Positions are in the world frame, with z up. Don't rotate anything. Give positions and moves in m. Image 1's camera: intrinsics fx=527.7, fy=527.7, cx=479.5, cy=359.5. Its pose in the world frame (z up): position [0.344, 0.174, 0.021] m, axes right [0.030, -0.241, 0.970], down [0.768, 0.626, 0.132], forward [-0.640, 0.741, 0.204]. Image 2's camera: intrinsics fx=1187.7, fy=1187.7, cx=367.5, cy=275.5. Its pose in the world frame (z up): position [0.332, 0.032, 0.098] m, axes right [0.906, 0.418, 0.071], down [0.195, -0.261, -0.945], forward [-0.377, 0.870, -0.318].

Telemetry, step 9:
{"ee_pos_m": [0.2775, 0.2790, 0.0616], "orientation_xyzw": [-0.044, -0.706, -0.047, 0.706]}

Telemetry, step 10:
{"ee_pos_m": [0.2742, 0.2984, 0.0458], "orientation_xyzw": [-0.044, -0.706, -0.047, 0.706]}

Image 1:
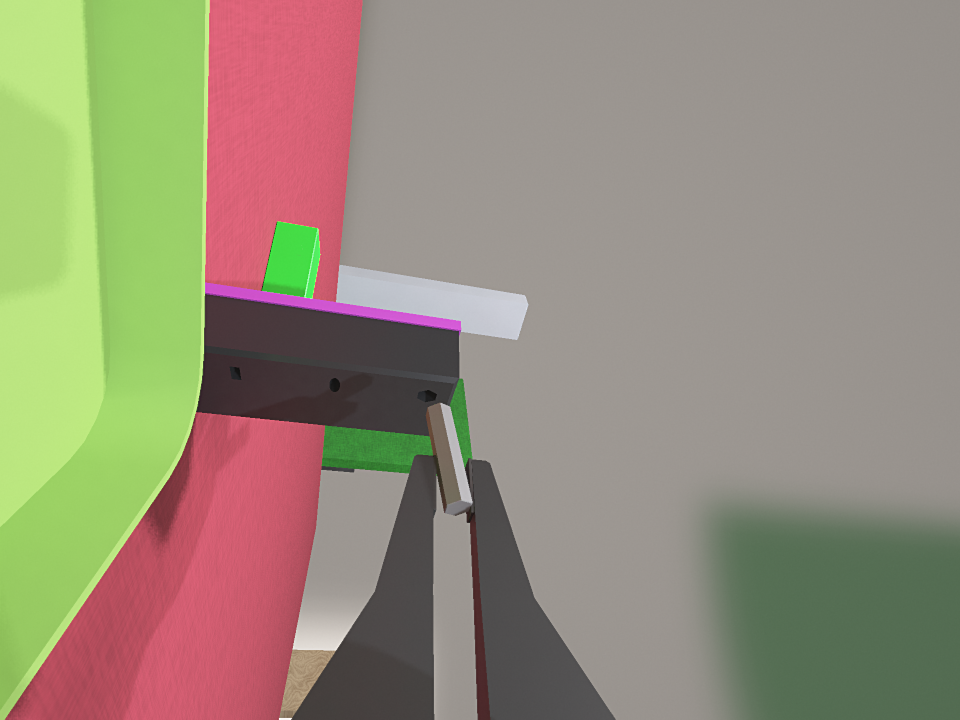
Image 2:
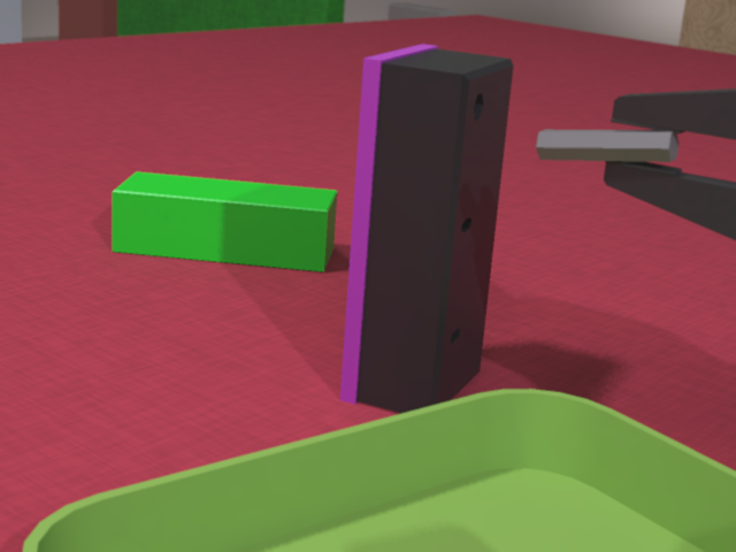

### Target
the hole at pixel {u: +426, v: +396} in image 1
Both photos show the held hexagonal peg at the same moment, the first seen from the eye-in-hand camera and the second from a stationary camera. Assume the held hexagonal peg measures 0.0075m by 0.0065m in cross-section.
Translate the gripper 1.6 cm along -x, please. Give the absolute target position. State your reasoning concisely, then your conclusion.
Now at [0.2742, 0.2984, 0.0458]
Move by [-0.0160, 0.0000, 0.0000]
x: 0.2742 - 0.0160 = 0.2582
y: 0.2984 + 0.0000 = 0.2984
z: 0.0458 + 0.0000 = 0.0458
So: [0.2582, 0.2984, 0.0458]
